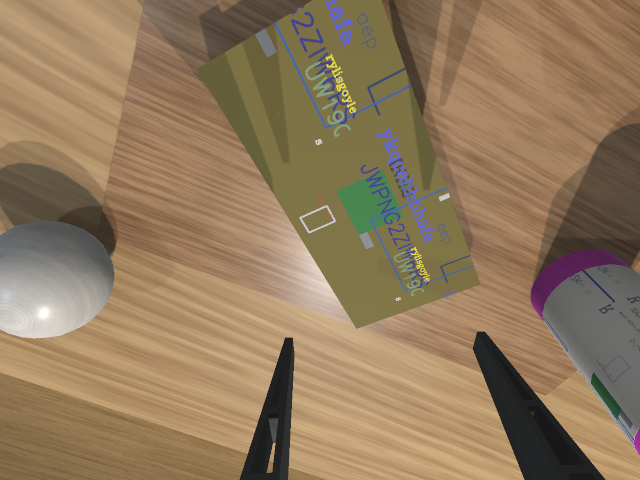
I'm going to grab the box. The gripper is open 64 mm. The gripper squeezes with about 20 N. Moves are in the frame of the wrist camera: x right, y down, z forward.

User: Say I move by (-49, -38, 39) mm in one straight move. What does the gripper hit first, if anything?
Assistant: Nothing
